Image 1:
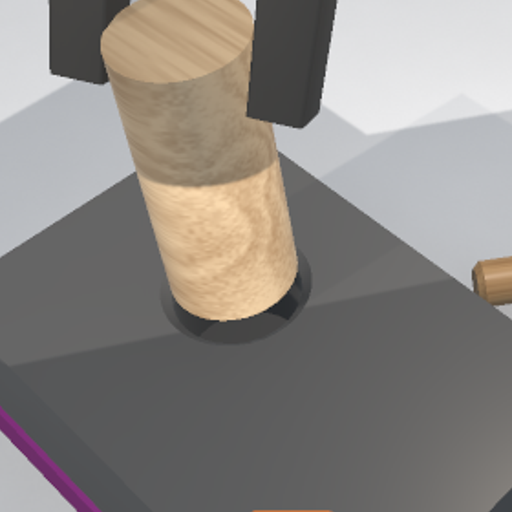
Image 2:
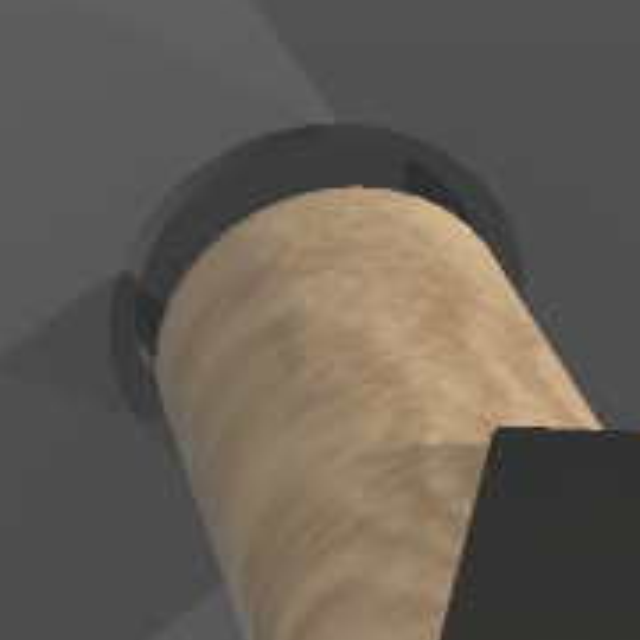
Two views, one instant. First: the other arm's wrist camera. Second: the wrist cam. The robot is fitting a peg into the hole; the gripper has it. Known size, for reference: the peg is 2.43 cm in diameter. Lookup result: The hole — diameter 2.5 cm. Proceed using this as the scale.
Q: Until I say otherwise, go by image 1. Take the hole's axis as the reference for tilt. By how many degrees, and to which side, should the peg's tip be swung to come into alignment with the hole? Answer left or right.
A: 3 degrees, left

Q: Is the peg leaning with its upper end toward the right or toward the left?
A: Its upper end is leaning toward the left.

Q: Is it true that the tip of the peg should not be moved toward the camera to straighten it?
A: Yes

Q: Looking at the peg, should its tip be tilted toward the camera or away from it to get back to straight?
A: away

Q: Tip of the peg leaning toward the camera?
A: Yes
